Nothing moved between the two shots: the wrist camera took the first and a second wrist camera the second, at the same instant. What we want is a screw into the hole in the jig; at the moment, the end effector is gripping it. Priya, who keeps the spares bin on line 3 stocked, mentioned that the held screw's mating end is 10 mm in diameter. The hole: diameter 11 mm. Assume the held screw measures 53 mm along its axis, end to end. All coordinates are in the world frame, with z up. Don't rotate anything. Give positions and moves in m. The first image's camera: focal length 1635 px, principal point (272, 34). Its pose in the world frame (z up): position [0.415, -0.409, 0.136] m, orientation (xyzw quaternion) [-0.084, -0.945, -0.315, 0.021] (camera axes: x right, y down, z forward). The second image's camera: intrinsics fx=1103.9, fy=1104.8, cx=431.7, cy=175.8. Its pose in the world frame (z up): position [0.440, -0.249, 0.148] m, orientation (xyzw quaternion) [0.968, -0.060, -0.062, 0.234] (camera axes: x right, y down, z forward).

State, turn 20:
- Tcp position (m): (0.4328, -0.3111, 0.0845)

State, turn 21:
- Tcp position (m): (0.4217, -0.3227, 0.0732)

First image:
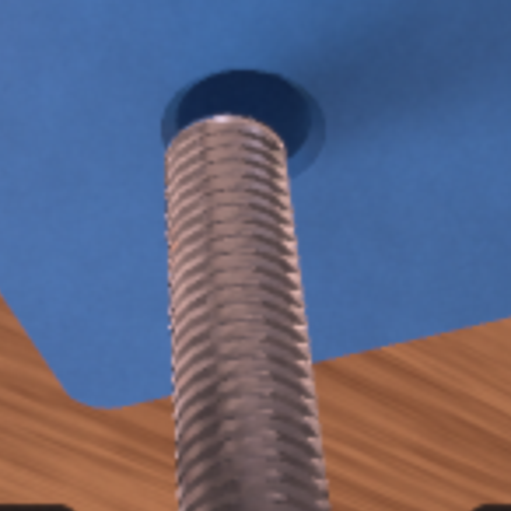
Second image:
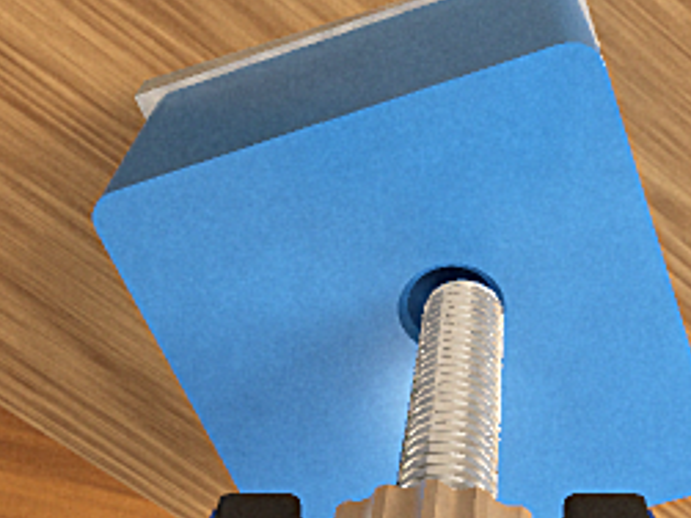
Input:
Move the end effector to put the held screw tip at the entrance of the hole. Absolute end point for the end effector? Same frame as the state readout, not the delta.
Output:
(0.4199, -0.3234, 0.0712)
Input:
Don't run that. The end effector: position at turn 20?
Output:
(0.4328, -0.3111, 0.0845)
